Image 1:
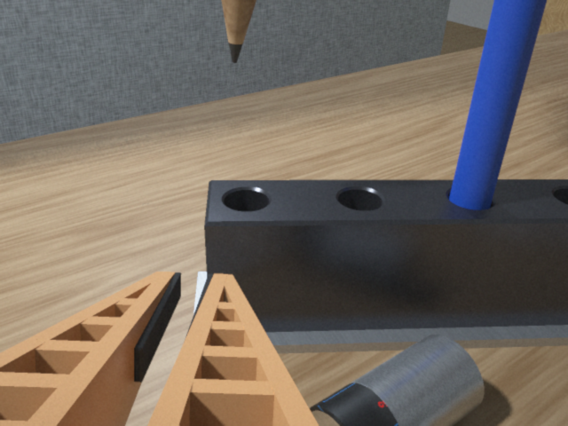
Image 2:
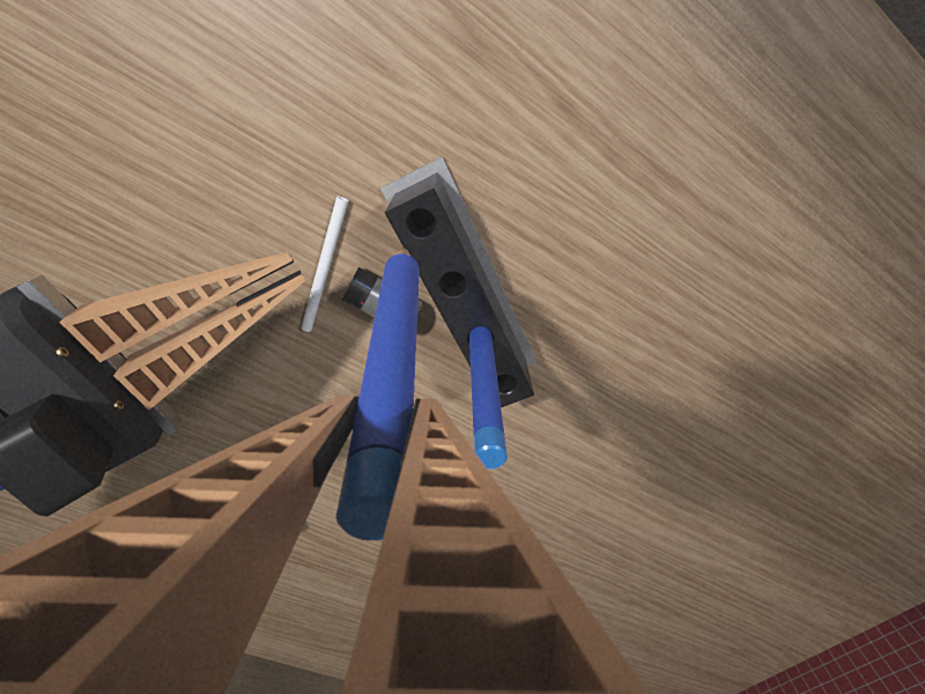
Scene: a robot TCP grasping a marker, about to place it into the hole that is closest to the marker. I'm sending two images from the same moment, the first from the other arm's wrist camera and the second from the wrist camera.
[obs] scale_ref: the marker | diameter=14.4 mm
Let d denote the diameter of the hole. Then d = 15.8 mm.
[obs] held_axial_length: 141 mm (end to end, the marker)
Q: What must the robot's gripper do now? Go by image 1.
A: Tilt the marker's back end 4.6 degrees to the left, pivoting on its leading end. Move the marker 3.5 mm to the right and 2.9 mm further from the camera. Then slide it straight in.
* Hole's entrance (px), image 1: (246, 198)
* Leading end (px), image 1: (234, 62)
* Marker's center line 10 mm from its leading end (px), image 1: (236, 27)
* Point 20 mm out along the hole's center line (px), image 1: (246, 146)
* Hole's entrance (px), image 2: (421, 223)
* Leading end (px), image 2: (404, 248)
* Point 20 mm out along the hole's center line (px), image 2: (418, 234)
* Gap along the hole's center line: 48.4 mm
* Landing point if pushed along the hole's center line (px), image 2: (413, 220)
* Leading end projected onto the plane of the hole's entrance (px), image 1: (236, 203)
